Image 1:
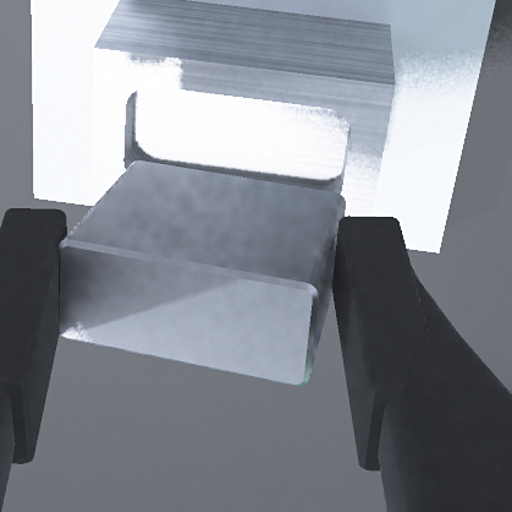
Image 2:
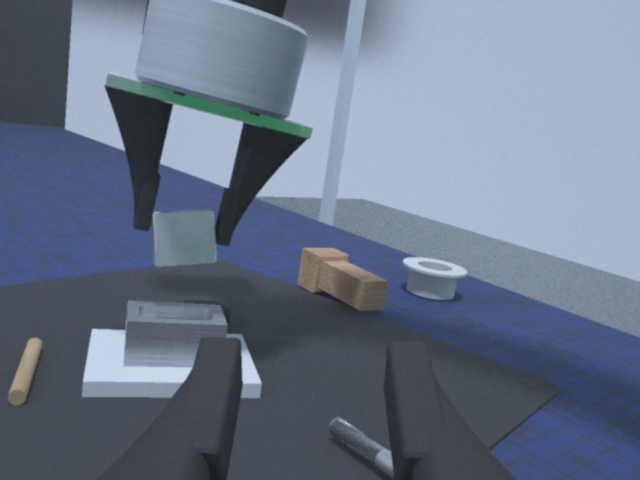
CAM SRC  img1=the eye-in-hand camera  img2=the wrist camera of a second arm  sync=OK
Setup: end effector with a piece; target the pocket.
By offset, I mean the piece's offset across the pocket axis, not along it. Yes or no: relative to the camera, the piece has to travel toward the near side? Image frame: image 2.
Yes
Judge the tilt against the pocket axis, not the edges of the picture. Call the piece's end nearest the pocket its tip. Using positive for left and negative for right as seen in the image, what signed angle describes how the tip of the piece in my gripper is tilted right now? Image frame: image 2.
-8.8°
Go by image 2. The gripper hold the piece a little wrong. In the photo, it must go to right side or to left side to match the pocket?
Left side
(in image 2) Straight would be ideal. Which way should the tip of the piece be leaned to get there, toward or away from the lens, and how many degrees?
Away from the lens, 9.4°
